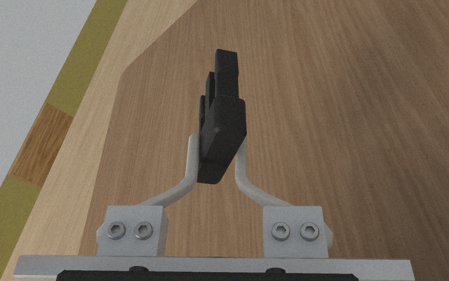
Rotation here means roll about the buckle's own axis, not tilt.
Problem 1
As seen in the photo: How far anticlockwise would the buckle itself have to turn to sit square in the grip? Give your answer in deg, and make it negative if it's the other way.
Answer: 18

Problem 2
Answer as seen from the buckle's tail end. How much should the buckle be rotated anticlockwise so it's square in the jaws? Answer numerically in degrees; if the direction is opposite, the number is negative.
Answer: 18

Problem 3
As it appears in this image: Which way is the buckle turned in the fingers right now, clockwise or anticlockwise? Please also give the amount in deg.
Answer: 18° clockwise

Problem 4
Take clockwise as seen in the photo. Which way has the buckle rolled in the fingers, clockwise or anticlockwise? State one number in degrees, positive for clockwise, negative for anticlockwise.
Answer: 18
